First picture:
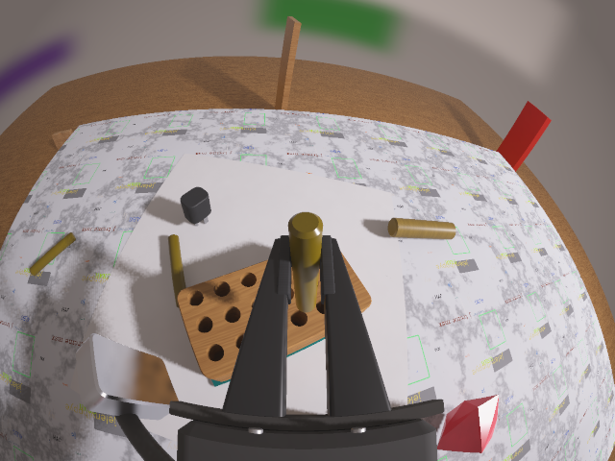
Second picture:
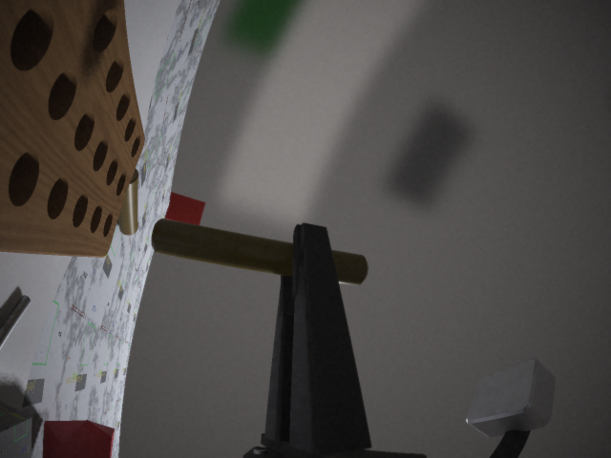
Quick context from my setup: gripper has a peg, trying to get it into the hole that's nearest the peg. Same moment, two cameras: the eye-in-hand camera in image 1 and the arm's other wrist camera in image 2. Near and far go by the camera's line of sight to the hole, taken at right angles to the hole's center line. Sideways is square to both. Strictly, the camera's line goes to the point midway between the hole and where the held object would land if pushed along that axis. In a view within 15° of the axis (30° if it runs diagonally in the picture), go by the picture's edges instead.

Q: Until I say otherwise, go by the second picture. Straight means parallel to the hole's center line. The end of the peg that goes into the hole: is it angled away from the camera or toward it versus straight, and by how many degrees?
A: Away from the camera, 8°
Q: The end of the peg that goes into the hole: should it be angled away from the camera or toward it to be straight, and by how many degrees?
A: Toward the camera, 8°
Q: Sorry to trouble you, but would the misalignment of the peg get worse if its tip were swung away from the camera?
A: Yes
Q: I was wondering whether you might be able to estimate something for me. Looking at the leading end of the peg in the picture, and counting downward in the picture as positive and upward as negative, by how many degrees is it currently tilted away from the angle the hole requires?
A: +5°
